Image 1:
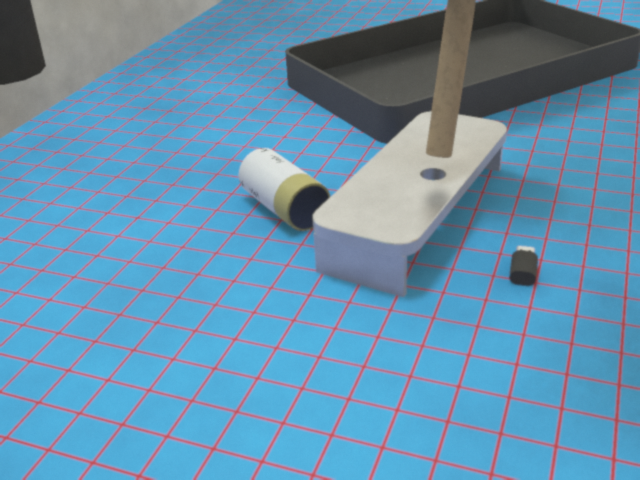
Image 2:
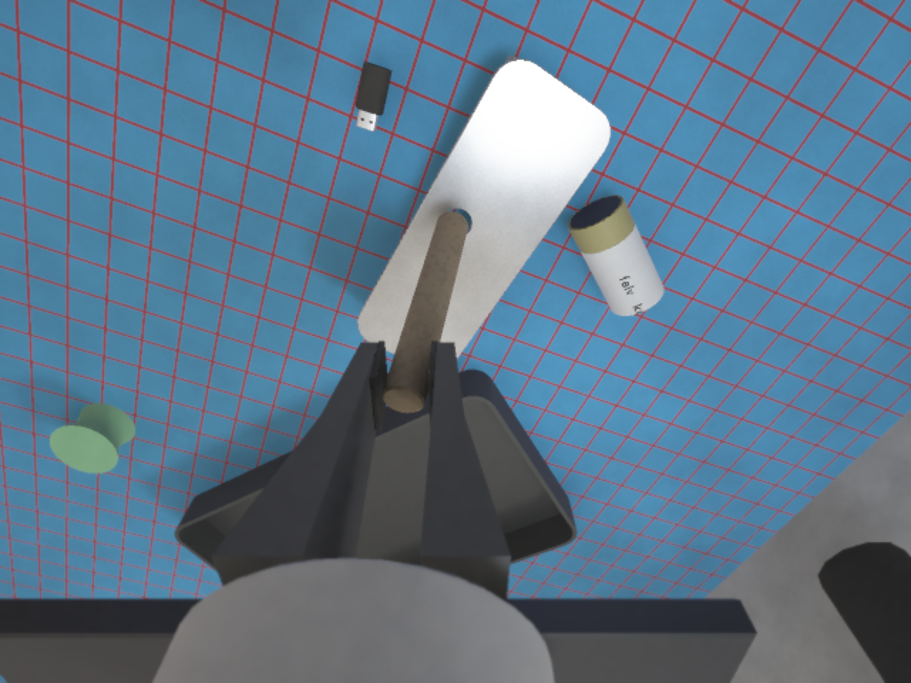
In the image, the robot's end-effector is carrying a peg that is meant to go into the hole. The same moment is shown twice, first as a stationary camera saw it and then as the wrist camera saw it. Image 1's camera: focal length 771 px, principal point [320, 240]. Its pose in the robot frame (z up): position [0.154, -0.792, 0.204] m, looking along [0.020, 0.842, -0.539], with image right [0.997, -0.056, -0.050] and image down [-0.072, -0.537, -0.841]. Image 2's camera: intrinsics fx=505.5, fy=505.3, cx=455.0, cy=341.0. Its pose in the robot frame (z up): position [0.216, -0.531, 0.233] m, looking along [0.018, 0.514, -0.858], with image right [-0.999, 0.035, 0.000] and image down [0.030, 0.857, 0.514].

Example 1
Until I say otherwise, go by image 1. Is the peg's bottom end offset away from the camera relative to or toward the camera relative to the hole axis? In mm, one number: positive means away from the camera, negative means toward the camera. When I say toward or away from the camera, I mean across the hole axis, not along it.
-3.0
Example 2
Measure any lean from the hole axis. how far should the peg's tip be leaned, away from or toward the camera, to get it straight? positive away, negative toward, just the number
+18°
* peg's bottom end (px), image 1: [438, 155]
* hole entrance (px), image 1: [433, 174]
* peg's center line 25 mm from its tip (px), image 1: [446, 102]
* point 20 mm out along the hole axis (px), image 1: [434, 136]
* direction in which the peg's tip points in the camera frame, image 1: [-0.10, 0.96, 0.28]
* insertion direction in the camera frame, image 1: [0.05, 0.84, 0.54]
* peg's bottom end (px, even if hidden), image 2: [452, 224]
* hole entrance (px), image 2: [457, 223]
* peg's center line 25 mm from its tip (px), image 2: [441, 263]
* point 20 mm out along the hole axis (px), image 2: [457, 239]
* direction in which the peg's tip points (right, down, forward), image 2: [0.16, -0.73, 0.67]
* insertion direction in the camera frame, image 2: [0.00, -0.51, 0.86]
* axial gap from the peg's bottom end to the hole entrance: 11.5 mm
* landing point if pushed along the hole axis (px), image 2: [452, 215]
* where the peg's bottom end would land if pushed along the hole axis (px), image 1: [437, 177]
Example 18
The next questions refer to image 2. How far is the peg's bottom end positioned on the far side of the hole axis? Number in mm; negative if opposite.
-3.3
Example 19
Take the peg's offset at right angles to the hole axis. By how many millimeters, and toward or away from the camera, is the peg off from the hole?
3.3 mm toward the camera.
